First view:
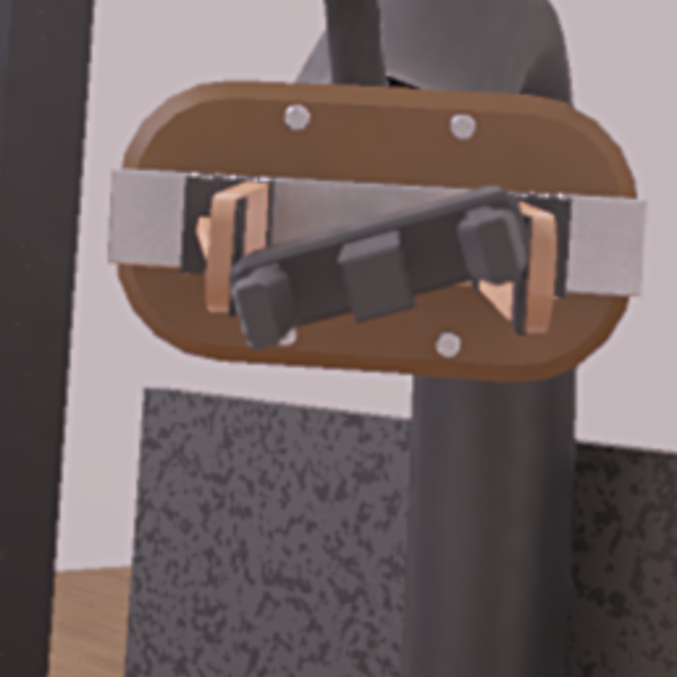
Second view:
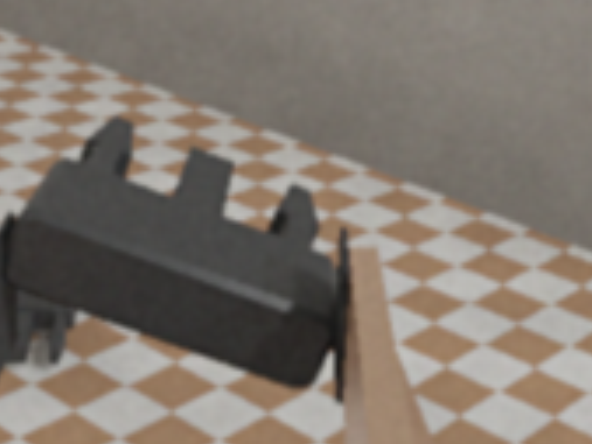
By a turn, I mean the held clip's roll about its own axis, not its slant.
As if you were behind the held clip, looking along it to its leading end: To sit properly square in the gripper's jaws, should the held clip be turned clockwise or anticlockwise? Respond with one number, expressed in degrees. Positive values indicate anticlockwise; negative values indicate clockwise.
19
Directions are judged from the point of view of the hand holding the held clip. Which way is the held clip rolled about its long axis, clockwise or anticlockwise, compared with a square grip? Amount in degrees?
19° clockwise
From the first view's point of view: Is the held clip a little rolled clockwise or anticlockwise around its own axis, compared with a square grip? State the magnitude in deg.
19° anticlockwise
